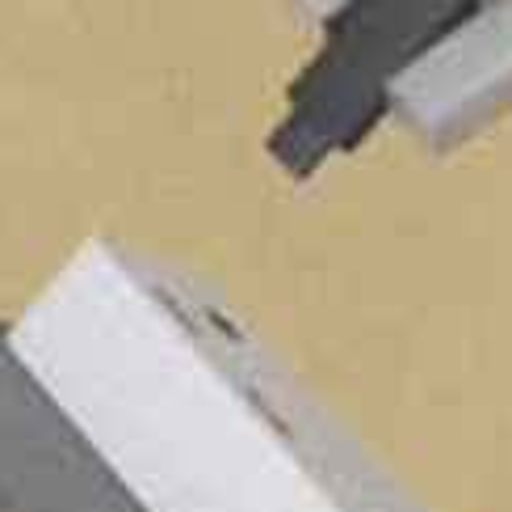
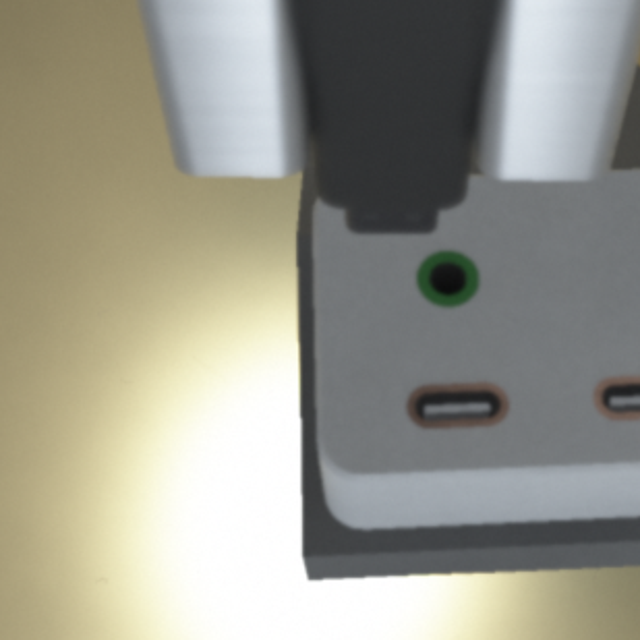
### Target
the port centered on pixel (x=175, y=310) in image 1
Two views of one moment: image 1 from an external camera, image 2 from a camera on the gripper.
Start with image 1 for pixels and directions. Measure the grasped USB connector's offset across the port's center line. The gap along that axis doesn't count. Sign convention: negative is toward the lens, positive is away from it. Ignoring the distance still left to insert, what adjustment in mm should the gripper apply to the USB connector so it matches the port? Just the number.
-11.1
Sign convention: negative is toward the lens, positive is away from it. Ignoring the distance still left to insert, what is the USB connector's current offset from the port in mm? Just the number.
11.1
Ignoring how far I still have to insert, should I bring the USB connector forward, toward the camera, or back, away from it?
I should bring it forward.
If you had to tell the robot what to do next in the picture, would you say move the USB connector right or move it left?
I'd say move it right.
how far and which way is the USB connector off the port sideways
2.1 mm left
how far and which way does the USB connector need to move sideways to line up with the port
2.1 mm right
